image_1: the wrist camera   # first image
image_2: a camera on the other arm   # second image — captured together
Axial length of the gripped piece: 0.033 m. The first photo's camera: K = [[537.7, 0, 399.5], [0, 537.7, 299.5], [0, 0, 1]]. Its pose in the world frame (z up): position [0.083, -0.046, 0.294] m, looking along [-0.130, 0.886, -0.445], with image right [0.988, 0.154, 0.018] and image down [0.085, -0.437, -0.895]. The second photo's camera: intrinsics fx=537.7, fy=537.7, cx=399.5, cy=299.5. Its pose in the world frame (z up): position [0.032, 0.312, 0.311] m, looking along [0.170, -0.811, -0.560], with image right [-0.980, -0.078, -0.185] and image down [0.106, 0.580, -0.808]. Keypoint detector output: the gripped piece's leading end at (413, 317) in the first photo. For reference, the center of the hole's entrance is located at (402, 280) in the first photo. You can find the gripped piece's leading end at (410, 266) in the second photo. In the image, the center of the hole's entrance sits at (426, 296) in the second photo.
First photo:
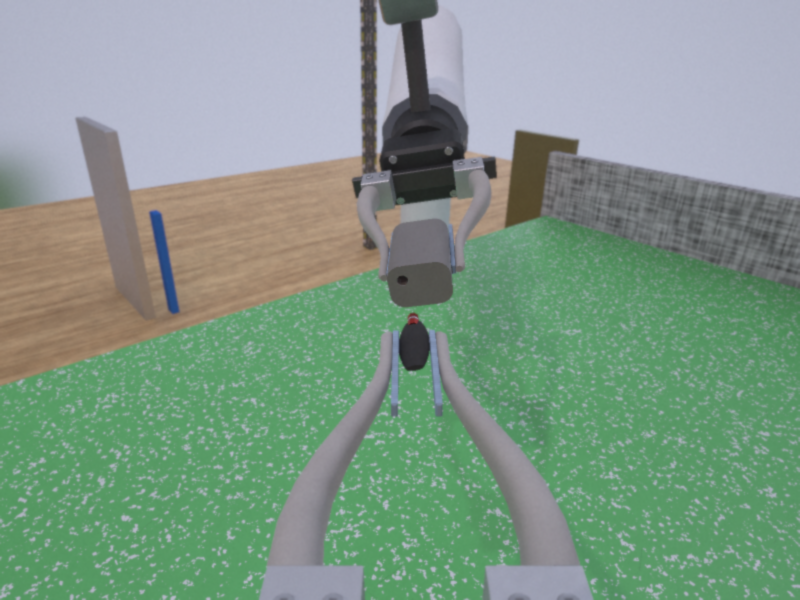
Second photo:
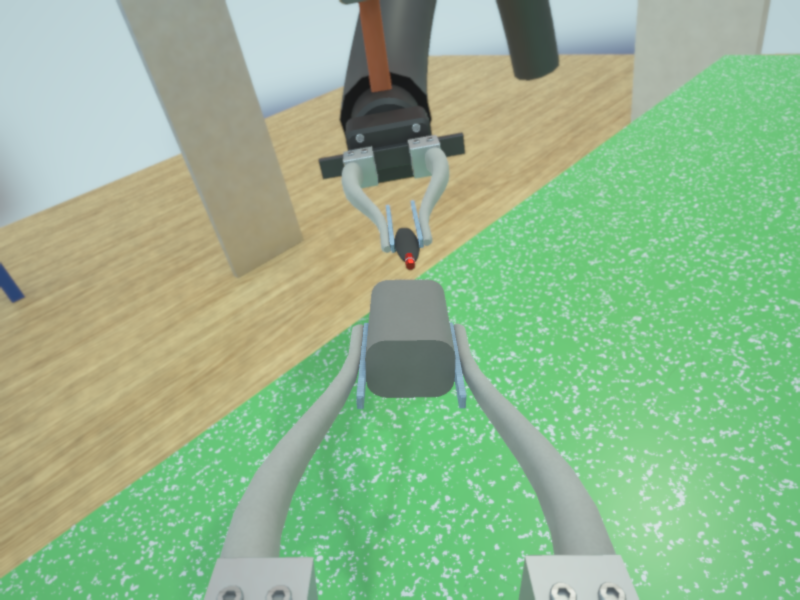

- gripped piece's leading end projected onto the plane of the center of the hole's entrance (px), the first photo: (414, 279)

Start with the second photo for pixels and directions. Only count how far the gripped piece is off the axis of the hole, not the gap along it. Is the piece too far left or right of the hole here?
left
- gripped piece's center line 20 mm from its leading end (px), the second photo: (406, 243)

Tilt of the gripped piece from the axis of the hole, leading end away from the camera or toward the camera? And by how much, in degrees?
away, 7 deg

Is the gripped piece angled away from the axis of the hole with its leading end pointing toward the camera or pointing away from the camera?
away
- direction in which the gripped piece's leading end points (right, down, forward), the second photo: [0.07, 0.56, -0.83]

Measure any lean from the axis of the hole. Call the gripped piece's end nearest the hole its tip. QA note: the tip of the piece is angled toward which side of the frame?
Right

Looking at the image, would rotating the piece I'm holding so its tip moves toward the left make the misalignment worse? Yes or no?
No
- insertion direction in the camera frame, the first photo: [0.05, -0.55, 0.83]
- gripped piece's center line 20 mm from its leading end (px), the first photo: (414, 345)
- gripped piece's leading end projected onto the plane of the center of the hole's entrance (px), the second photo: (412, 296)
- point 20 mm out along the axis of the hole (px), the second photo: (424, 273)

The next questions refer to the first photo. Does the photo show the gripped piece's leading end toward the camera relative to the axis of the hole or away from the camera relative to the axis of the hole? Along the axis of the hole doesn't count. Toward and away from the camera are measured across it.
toward

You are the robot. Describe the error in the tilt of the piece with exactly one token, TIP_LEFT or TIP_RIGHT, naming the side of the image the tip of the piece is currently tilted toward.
TIP_LEFT

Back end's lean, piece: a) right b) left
a
